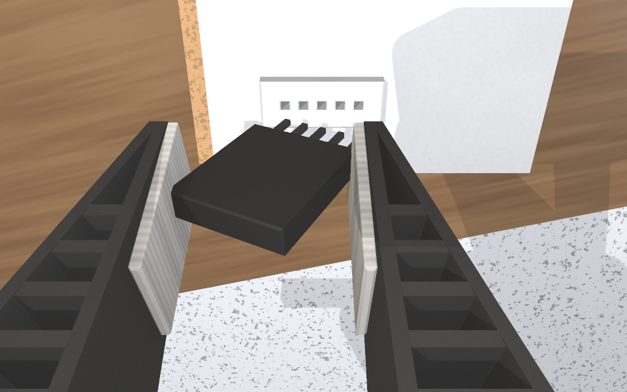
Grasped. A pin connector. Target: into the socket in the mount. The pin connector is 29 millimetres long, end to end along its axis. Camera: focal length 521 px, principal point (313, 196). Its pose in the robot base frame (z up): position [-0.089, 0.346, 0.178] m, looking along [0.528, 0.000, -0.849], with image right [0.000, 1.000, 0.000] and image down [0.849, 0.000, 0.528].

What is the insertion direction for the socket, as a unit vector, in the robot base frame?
[0.00, 0.00, -1.00]

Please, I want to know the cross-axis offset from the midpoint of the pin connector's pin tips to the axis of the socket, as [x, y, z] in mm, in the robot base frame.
[0.1, -0.1, 0.0]

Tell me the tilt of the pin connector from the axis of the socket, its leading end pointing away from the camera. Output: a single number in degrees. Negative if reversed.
-2

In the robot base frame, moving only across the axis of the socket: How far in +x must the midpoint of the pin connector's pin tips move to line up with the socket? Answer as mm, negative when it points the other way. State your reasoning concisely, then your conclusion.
Move right ≈ -0.1 mm, along [-0.04, 1.00, 0.00]
Move away from the camera ≈ 0.1 mm, along [1.00, 0.04, 0.00]
x: -0.1 × -0.04 + 0.1 × 1.0 = 0.1 mm
Answer: 0.1
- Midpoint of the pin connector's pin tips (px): (323, 130)
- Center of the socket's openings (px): (321, 106)
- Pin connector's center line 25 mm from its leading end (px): (239, 207)
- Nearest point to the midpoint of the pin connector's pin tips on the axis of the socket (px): (322, 130)
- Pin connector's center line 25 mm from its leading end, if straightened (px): (326, 210)
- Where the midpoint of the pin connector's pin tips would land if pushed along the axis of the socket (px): (322, 105)
